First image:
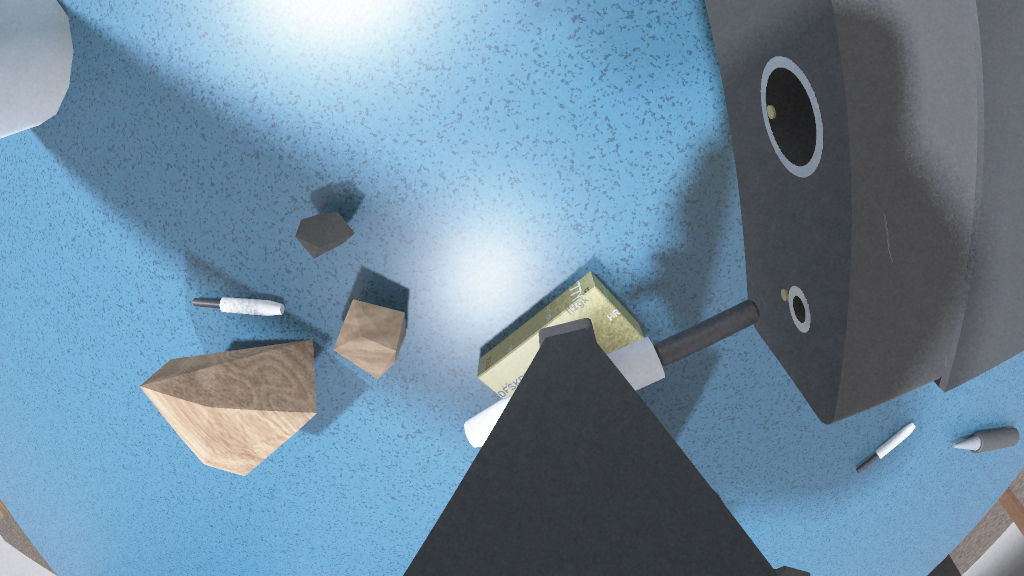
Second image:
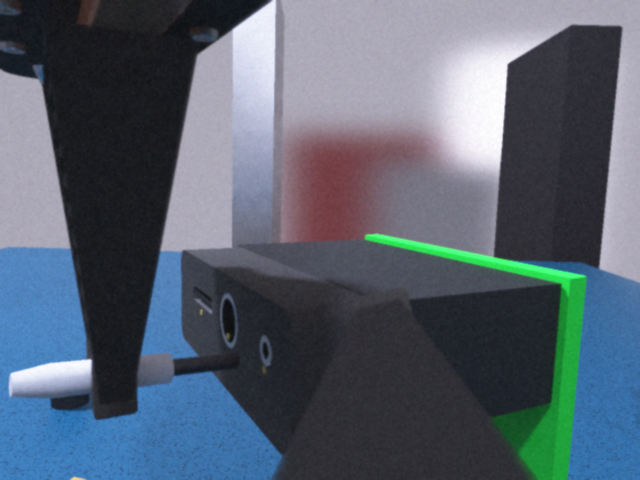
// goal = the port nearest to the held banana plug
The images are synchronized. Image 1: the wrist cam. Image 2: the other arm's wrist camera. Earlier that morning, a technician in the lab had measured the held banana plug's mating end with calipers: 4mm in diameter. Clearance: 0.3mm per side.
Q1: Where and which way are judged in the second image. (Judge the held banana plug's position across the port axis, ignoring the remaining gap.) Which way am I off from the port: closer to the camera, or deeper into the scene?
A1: Deeper into the scene.

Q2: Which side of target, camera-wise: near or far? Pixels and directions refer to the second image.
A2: Far.

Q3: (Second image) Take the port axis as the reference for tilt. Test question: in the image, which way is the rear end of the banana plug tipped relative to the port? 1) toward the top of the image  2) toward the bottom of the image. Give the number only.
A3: 1

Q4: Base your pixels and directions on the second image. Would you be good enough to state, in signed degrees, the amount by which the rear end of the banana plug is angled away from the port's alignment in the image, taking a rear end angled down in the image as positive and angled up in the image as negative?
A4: -2°

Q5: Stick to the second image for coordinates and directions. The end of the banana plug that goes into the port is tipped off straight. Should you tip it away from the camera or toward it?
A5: toward

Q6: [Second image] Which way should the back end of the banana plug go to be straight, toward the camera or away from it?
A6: Away from the camera, by 10°.
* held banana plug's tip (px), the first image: [755, 309]
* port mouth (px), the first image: [799, 309]
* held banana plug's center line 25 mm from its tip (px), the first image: [615, 375]
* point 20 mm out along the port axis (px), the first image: [685, 342]
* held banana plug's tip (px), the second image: [237, 360]
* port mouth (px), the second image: [265, 350]
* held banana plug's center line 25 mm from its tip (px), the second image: [138, 371]
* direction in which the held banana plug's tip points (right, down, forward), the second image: [0.81, 0.03, 0.59]
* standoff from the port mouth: 7 mm
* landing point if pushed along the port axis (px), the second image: [264, 356]
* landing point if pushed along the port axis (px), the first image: [794, 297]
